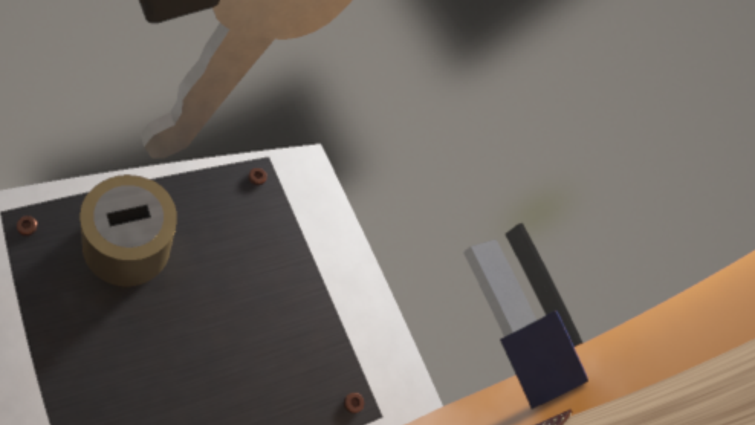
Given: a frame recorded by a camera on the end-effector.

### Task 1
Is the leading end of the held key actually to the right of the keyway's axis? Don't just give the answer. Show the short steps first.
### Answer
Leading end at [156, 151], keyway at [128, 215]
Gap along the axis ≈ 21.1 mm
Pushed straight in, it lands at [146, 212]
Its miss has a component of 17.6 px to the right
Scale that way ≈ 4.94 px/mm
Offset = 17.6 / 4.94 = 3.6 mm
Final answer: Yes
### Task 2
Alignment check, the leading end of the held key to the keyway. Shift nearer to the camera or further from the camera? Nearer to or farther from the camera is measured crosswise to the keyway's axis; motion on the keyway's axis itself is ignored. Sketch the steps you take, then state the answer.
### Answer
Leading end at [156, 151], keyway at [128, 215]
Gap along the axis ≈ 21.1 mm
Pushed straight in, it lands at [146, 212]
Its miss has a component of 5.0 px further from the camera
Scale that way ≈ 4.35 px/mm
Offset = 5.0 / 4.35 = 1.1 mm
Final answer: Nearer
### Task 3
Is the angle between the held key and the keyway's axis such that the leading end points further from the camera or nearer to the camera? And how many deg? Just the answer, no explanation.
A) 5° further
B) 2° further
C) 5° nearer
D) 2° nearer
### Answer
C
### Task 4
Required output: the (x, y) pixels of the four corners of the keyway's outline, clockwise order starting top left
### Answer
[105, 213], [147, 204], [151, 217], [109, 227]
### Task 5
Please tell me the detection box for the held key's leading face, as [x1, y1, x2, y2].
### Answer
[147, 145, 164, 158]
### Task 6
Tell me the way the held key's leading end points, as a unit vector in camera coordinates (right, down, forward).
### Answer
[-0.58, 0.46, 0.68]
